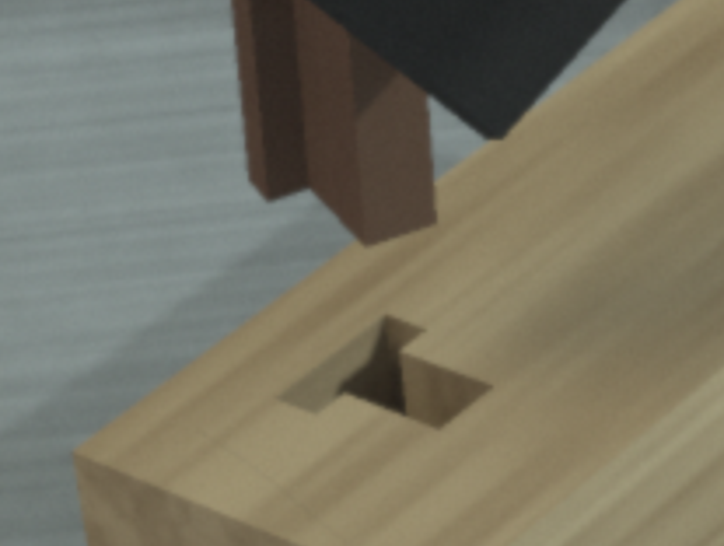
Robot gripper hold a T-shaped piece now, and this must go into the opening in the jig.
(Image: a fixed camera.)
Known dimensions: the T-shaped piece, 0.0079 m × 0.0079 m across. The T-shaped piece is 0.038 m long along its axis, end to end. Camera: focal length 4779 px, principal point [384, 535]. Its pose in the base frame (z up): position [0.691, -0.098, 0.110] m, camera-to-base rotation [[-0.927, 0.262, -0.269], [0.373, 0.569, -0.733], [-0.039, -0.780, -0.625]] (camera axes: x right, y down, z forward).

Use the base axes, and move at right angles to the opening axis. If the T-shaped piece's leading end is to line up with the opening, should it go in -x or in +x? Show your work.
Move right ≈ 0.7 mm, along [-0.95, 0.31, 0.05]
Move away from the camera ≈ 0.7 mm, along [-0.31, -0.95, -0.05]
x: 0.7 × -0.95 + 0.7 × -0.31 = -0.9 mm
Answer: -x
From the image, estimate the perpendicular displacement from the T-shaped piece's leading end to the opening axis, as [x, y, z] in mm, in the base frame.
[-0.9, -0.4, 0.0]
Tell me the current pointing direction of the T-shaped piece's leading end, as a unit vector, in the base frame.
[-0.02, 0.03, -1.00]
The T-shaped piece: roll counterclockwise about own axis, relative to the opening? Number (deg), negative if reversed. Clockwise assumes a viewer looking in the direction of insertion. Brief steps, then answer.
Across its leading end, its midline runs from [285, 221] to [438, 170]
Matched to the opening, that would run from [307, 235] to [416, 156]
So it's rolled about 24° clockwise
Answer: -24
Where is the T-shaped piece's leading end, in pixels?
[362, 195]
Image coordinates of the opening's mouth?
[397, 381]
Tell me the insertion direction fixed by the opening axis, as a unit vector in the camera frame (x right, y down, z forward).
[0.09, 0.80, 0.59]
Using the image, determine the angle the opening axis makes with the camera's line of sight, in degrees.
56°
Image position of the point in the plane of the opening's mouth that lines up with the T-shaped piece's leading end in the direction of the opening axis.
[384, 391]
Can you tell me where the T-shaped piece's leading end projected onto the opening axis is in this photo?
[376, 186]
